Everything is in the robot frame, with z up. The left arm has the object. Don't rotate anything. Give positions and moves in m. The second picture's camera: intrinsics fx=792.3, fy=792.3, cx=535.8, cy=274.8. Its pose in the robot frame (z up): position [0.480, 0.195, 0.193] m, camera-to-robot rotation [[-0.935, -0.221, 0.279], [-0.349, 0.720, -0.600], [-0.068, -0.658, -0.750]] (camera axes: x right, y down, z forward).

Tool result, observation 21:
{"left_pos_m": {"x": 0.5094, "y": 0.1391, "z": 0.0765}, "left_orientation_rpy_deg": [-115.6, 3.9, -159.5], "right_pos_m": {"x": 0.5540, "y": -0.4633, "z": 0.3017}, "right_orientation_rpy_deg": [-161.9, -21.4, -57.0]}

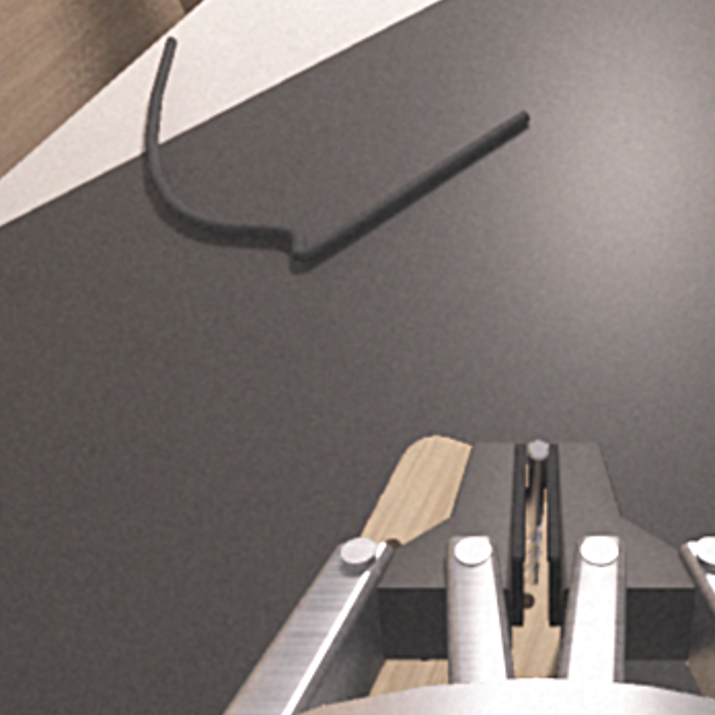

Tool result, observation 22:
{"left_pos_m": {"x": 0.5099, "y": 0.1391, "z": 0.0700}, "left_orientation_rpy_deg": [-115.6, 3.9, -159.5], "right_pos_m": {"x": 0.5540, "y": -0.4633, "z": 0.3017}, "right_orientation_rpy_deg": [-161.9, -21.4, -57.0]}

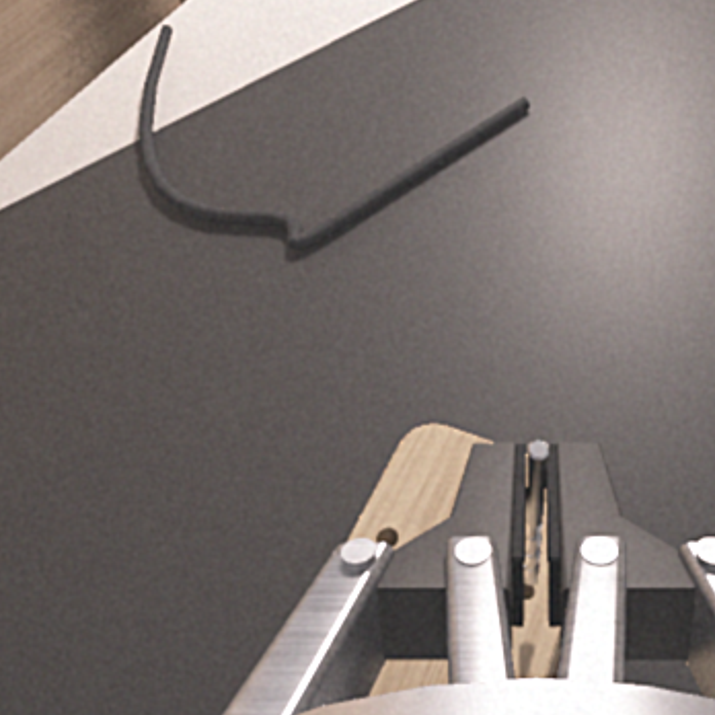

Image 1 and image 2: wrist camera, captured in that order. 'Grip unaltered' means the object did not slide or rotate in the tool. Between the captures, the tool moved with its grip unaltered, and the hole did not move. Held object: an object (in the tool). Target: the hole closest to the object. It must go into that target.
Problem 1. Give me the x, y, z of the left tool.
{"x": 0.5099, "y": 0.1391, "z": 0.0700}
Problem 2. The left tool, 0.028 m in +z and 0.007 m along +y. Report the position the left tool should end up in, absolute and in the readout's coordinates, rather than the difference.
{"x": 0.5099, "y": 0.1461, "z": 0.0980}
